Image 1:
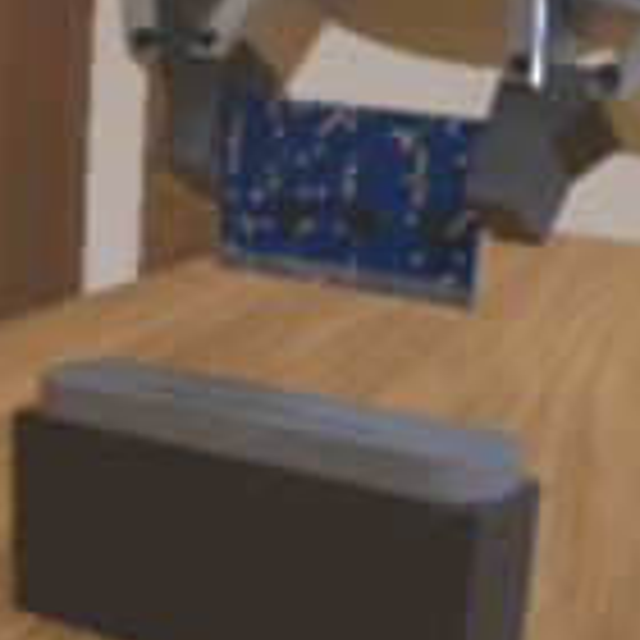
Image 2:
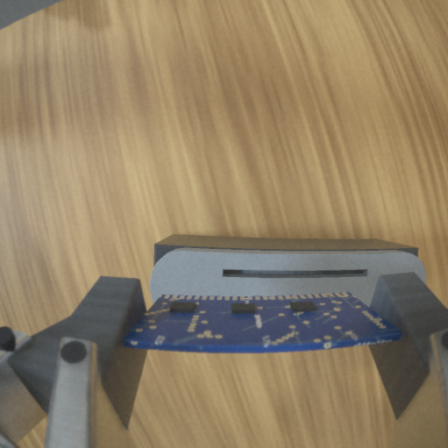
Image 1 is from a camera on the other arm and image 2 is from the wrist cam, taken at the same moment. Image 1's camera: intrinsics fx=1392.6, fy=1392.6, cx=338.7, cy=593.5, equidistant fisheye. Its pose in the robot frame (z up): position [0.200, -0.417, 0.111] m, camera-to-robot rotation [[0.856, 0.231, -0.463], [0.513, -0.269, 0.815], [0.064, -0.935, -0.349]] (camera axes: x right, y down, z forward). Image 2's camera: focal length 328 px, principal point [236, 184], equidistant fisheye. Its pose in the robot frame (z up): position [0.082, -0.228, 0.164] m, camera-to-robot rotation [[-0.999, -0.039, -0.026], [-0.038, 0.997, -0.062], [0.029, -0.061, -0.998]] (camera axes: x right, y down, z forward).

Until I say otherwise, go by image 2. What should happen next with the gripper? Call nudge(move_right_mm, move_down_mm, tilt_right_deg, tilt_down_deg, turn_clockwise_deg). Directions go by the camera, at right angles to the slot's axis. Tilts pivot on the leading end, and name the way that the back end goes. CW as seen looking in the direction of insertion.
nudge(17.1, -1.0, 2, 0, 2)

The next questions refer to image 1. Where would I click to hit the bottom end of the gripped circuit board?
[338, 286]

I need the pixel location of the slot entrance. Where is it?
[248, 406]

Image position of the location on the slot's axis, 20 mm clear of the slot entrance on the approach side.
[253, 302]

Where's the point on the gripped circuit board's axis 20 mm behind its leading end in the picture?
[348, 176]

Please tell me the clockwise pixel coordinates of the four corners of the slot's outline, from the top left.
[134, 386], [142, 384], [373, 429], [365, 432]

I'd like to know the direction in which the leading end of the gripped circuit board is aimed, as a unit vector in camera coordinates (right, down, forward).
[-0.09, 0.93, 0.36]

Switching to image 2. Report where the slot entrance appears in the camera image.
[299, 274]

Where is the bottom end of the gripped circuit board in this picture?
[256, 298]

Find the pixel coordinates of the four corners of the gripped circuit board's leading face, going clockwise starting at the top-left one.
[164, 294], [346, 291], [346, 297], [164, 299]

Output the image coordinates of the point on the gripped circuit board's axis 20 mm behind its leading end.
[262, 324]

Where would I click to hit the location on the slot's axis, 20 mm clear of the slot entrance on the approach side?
[313, 288]

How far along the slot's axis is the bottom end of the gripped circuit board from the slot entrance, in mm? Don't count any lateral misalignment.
24.8 mm

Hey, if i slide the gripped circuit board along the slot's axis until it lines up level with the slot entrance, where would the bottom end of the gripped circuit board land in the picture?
[250, 278]

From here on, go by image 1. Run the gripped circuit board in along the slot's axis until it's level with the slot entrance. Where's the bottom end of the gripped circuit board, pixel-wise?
[329, 420]
